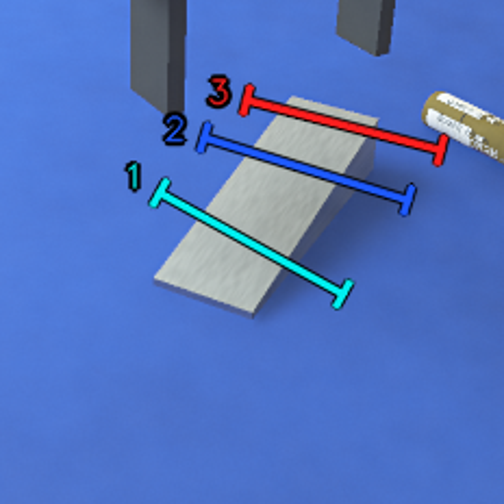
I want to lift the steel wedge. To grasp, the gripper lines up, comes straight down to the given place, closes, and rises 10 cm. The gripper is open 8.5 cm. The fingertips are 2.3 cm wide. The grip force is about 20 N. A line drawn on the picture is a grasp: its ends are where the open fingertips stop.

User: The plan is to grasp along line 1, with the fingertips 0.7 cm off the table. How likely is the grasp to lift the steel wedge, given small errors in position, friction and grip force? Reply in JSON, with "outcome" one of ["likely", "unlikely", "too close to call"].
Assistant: {"outcome": "unlikely"}
